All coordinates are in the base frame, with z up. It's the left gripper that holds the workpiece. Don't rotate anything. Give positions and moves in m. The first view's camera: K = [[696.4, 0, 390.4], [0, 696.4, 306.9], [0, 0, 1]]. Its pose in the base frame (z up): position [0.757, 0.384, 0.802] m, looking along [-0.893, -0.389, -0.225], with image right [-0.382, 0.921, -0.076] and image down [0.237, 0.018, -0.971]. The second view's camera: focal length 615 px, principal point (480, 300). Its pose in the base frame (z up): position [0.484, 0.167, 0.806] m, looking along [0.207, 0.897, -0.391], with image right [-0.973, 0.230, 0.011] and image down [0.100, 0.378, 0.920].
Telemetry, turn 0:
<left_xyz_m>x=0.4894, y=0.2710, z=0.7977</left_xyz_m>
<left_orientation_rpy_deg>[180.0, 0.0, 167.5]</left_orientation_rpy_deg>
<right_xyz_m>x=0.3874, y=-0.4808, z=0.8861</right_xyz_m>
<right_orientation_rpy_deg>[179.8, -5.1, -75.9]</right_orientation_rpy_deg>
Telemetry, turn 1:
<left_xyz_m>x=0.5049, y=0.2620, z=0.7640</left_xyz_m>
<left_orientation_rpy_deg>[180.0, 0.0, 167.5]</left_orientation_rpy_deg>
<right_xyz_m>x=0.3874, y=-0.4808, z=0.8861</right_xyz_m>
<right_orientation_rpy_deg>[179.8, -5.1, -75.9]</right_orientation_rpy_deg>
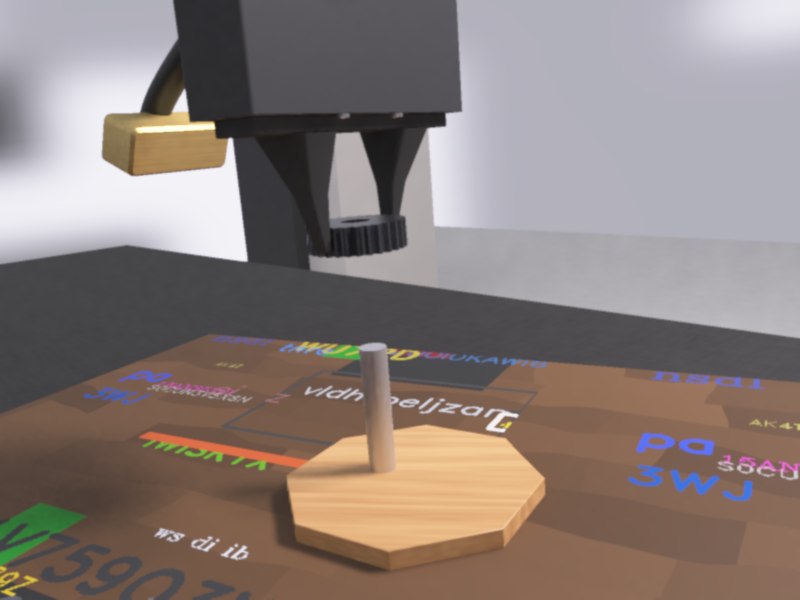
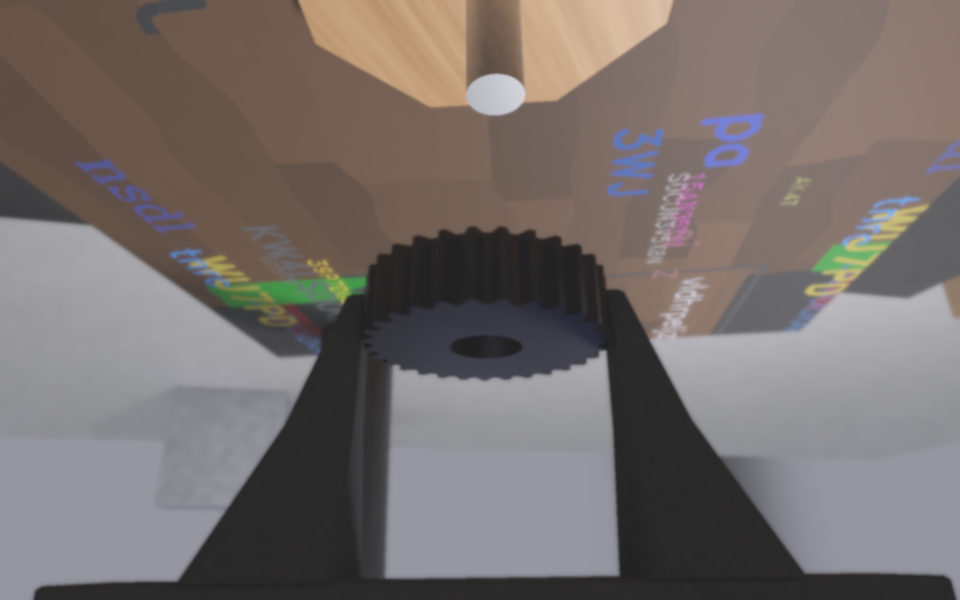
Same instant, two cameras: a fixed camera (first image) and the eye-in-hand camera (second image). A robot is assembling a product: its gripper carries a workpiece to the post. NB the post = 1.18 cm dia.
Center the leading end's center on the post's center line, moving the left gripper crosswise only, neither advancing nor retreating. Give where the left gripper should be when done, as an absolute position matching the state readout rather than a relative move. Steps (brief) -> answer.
Now at x=0.5049, y=0.2620, z=0.7640
Move by x=-0.0023, y=0.0017, z=0.0000
x: 0.5049 - 0.0023 = 0.5026
y: 0.2620 + 0.0017 = 0.2637
z: 0.7640 + 0.0000 = 0.7640
So: x=0.5026, y=0.2637, z=0.7640
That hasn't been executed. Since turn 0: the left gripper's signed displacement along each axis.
x=0.0155, y=-0.0090, z=-0.0337
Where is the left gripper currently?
x=0.5049, y=0.2620, z=0.7640
